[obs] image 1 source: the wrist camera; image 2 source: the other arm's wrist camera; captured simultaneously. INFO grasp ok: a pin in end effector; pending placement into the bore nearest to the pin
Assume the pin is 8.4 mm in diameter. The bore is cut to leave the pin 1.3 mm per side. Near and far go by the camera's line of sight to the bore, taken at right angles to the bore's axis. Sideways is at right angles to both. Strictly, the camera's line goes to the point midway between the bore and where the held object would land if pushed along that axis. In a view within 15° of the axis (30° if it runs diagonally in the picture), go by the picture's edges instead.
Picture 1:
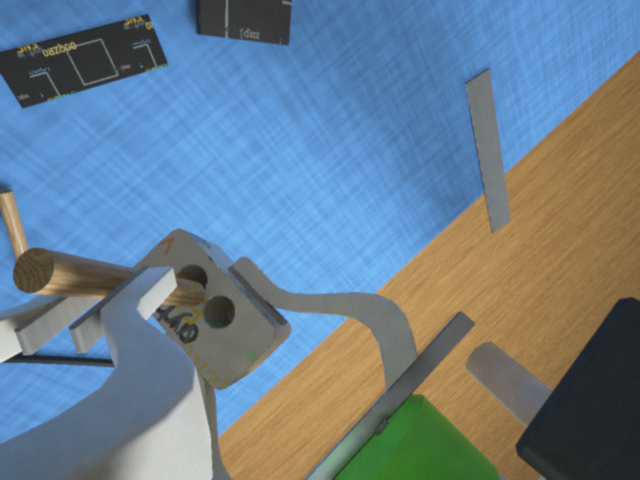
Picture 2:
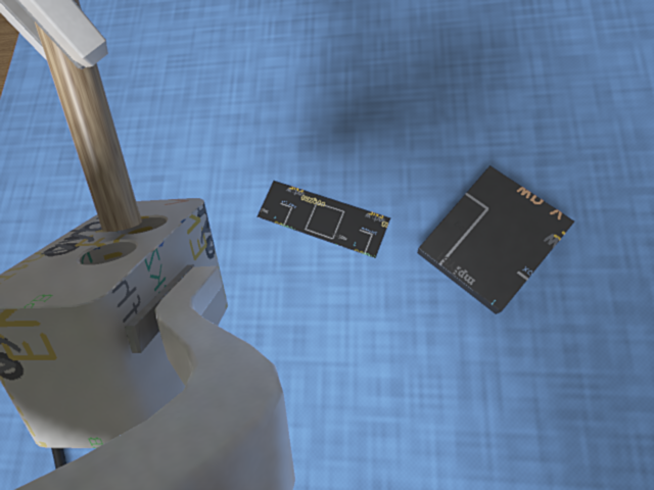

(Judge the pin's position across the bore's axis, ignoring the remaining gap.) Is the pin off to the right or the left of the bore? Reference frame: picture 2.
It's off to the left.

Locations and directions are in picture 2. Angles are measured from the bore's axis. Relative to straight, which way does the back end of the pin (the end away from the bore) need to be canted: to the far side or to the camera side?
Camera side

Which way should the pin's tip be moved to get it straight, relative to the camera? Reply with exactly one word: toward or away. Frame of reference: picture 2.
away

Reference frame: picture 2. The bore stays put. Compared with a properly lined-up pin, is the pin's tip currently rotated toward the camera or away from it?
The tip is rotated 4° toward the camera.

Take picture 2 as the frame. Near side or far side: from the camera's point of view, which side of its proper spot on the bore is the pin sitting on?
Near side

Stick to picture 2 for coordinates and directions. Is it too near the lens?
Yes

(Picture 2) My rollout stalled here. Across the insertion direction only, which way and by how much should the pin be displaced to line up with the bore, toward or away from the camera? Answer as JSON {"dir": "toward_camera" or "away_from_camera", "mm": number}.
{"dir": "away_from_camera", "mm": 2.4}
